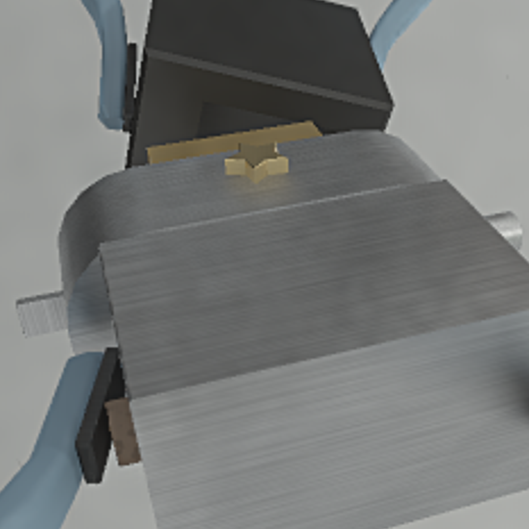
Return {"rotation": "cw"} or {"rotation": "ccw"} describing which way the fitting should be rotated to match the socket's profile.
{"rotation": "cw"}

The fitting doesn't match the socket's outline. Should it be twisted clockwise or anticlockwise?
clockwise

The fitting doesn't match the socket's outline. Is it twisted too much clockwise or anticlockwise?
anticlockwise

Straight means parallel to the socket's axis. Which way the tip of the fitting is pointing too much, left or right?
It points too much to the left.

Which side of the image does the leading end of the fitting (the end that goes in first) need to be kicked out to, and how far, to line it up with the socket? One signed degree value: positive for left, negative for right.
-13°

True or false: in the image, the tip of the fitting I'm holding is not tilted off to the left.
False

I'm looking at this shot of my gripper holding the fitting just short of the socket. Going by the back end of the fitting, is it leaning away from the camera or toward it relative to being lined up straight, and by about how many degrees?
Toward the camera, 3°

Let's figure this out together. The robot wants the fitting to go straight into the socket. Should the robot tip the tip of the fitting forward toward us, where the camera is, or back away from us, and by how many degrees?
Forward toward us, 3 degrees.

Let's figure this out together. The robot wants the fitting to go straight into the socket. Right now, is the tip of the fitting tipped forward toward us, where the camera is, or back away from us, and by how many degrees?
Back away from us, 3 degrees.

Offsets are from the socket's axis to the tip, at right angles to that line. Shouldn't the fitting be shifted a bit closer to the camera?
No

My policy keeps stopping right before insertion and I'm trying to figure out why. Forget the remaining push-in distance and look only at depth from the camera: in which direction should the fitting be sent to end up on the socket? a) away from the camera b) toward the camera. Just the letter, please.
a

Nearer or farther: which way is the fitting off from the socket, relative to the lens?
Nearer

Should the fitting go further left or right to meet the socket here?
right

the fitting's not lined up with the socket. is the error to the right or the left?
to the left

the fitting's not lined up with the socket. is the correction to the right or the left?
to the right
